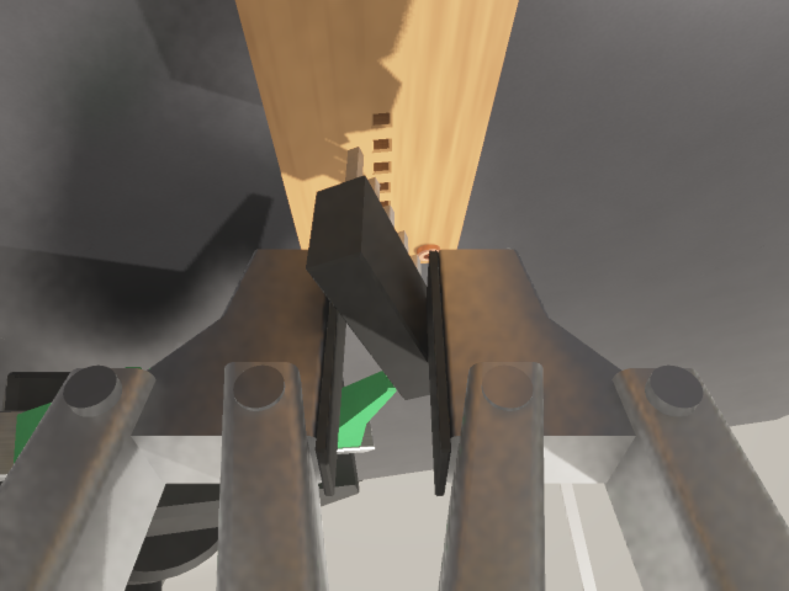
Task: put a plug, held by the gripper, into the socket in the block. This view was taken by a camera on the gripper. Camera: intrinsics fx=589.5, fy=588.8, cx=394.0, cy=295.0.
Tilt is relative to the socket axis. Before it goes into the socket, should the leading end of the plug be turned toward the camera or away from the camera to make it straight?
toward
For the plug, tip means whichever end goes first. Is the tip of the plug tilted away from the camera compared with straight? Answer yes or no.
yes
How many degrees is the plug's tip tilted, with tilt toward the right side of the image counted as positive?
5°
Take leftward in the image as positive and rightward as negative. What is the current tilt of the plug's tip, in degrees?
-5°
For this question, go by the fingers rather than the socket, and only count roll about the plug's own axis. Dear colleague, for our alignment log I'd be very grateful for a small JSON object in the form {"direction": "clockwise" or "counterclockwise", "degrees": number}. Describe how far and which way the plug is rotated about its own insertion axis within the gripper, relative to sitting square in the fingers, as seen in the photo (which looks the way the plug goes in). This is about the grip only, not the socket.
{"direction": "counterclockwise", "degrees": 23}
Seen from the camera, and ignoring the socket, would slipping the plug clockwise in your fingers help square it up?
Yes
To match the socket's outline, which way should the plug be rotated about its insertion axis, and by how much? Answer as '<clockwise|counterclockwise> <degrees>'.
clockwise 23
